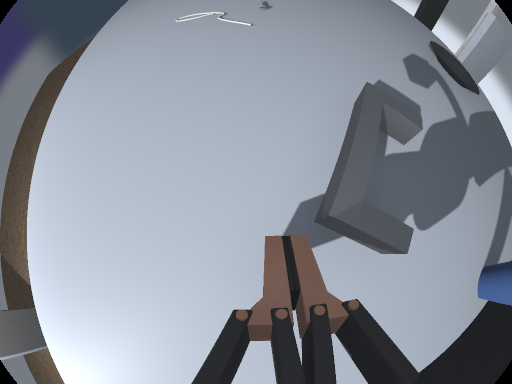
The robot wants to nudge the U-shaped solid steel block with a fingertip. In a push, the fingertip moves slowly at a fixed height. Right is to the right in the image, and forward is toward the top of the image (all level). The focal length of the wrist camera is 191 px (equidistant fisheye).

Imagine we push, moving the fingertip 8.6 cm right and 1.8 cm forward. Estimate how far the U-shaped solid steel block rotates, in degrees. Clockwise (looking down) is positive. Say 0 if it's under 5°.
-27

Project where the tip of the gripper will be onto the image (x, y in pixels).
(394, 214)

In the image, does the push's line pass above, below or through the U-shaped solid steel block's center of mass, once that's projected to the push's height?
Below it
